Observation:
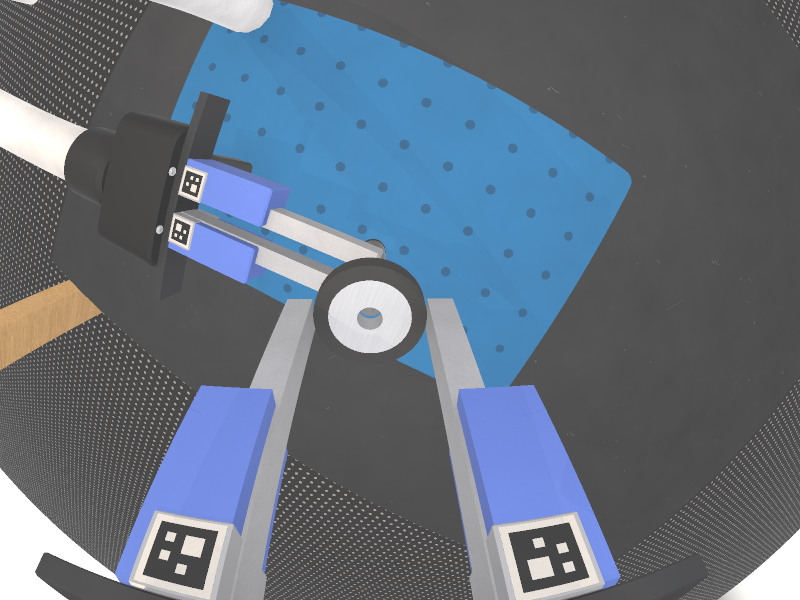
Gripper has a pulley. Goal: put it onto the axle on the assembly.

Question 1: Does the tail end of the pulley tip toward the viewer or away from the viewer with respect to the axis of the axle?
Away

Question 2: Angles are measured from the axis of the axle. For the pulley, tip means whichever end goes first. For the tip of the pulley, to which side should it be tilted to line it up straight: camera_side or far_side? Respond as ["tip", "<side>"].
["tip", "far_side"]

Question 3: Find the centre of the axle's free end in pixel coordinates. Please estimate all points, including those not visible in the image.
(370, 305)

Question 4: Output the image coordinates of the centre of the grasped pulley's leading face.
(370, 307)

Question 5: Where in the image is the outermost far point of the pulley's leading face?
(368, 352)

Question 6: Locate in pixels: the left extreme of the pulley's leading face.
(316, 305)

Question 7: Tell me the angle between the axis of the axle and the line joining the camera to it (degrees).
22

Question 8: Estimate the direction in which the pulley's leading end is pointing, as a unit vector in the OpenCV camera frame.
[-0.05, -0.46, 0.89]

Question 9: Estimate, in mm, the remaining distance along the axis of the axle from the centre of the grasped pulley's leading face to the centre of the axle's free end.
2.5 mm

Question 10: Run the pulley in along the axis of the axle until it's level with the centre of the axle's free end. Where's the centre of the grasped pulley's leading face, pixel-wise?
(370, 305)

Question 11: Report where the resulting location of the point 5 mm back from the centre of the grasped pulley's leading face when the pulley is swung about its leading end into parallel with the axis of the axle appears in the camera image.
(370, 312)

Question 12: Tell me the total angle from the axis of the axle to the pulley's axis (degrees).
6
